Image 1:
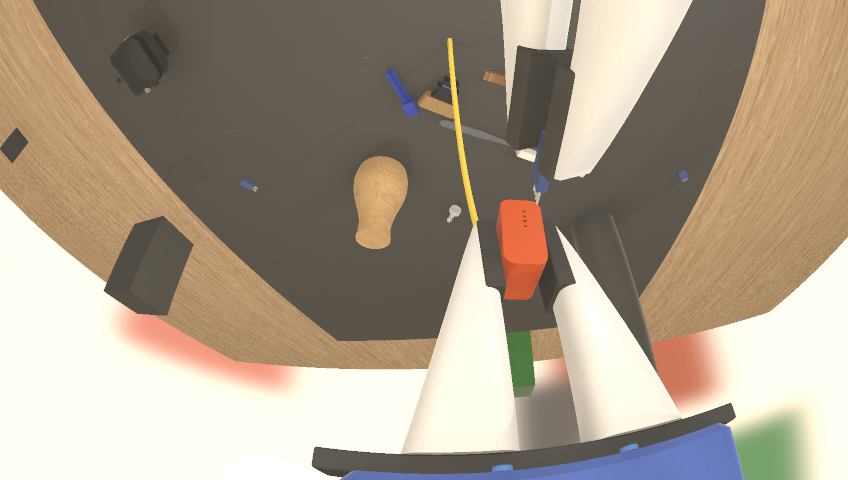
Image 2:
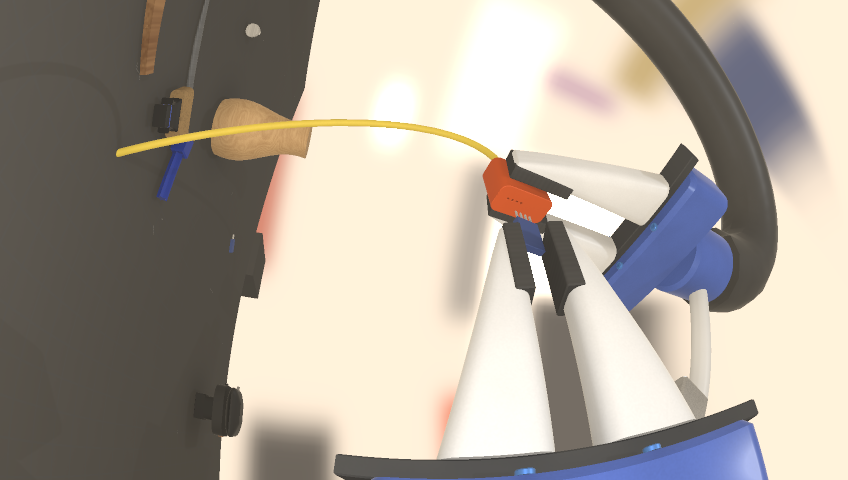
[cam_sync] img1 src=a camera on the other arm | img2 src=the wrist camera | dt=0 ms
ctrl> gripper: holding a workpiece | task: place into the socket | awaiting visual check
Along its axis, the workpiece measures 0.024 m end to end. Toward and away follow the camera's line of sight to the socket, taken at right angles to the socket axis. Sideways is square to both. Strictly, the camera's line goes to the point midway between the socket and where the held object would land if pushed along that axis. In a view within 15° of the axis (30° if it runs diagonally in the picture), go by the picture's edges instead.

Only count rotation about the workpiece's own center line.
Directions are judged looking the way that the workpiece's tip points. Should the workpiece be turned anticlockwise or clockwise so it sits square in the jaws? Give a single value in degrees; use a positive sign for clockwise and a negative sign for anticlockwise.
-28
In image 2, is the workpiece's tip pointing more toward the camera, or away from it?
away
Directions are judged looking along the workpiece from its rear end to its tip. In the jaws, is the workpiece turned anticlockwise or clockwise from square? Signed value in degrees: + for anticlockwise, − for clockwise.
-28
